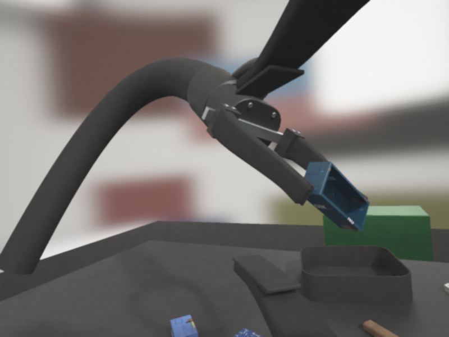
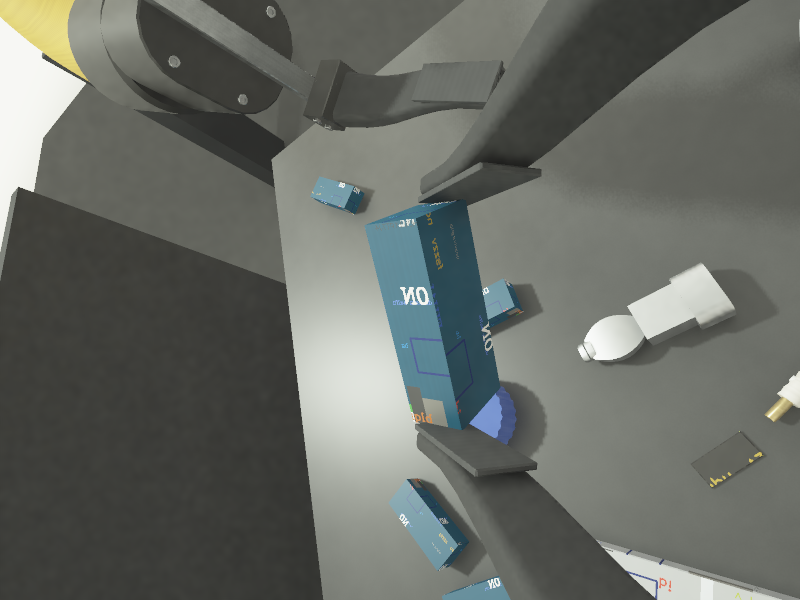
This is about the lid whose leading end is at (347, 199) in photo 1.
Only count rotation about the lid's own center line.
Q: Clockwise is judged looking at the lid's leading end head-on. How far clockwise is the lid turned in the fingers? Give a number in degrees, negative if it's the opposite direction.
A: 21
